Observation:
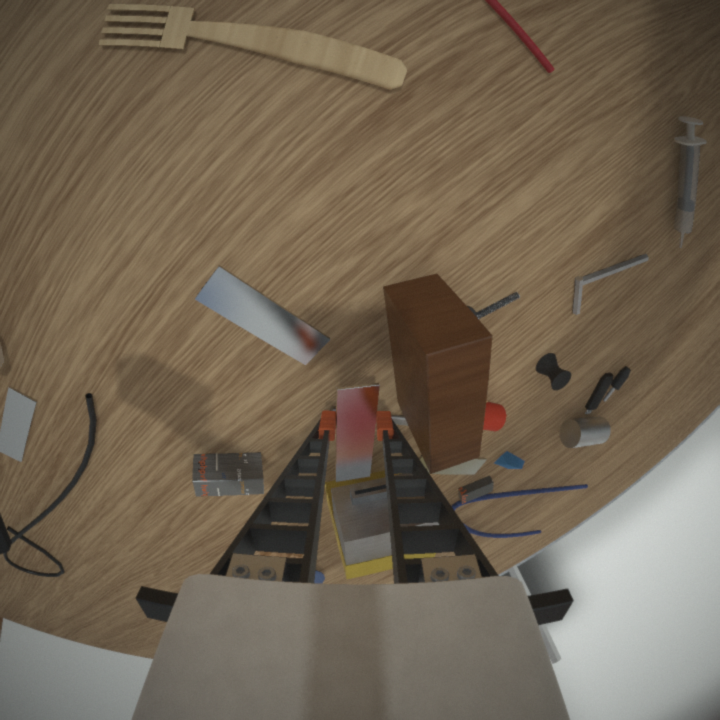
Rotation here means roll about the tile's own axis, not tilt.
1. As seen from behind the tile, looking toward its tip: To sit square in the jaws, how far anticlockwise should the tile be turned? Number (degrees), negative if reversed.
-14

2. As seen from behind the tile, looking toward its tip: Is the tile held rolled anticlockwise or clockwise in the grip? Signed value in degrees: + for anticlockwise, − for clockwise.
14

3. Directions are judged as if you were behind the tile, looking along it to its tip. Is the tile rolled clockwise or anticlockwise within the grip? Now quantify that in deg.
Anticlockwise, 14°

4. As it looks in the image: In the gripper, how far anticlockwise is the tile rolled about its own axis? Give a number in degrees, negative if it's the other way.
14
